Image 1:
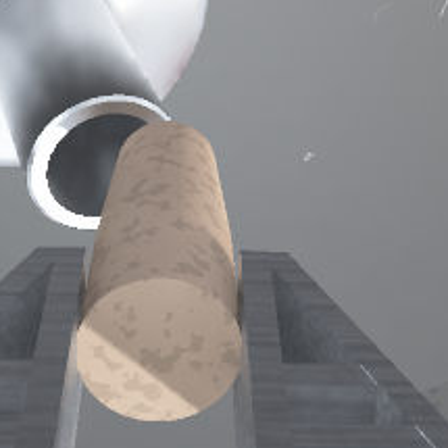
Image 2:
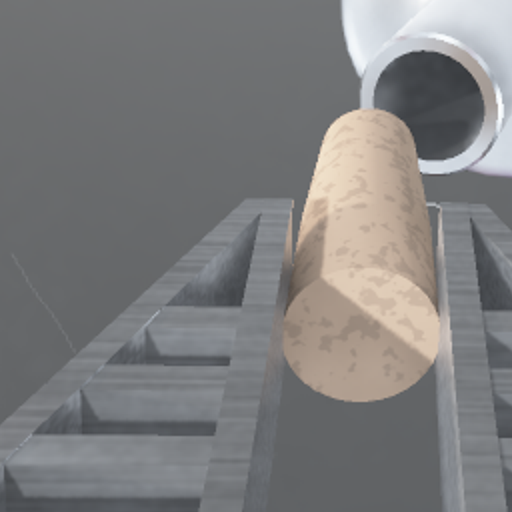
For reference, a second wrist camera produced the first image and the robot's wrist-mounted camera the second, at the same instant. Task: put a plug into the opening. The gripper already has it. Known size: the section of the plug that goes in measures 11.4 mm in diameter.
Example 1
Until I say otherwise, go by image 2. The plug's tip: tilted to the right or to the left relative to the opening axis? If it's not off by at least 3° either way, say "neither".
Left

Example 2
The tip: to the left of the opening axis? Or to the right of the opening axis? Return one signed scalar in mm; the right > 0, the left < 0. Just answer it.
-4

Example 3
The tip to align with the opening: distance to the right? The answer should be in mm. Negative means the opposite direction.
4

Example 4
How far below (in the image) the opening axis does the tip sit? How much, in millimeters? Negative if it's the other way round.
3

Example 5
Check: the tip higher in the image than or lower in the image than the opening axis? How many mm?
3 mm lower

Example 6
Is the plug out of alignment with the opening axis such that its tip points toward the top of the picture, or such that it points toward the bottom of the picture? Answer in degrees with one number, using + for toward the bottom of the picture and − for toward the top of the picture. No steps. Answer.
-7

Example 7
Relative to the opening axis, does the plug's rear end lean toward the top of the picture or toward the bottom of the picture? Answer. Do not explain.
Down

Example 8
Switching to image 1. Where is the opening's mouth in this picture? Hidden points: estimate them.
[106, 166]

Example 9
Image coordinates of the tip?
[166, 165]

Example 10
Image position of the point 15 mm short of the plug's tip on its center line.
[163, 250]

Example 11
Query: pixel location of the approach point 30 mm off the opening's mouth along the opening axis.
[200, 376]

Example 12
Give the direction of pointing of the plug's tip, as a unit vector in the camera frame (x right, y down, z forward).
[-0.06, -0.30, 0.95]

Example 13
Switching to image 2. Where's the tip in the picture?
[368, 150]

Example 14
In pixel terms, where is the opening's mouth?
[428, 106]

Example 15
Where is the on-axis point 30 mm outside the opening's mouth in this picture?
[323, 234]

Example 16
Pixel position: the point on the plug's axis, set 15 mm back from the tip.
[365, 235]

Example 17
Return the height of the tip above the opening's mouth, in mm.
6

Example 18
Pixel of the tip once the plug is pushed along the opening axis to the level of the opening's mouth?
[387, 129]

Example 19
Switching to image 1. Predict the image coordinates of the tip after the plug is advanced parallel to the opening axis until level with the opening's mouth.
[149, 132]

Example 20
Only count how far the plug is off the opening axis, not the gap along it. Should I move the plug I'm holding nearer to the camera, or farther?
I should move it farther.

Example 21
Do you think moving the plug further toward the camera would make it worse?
Yes
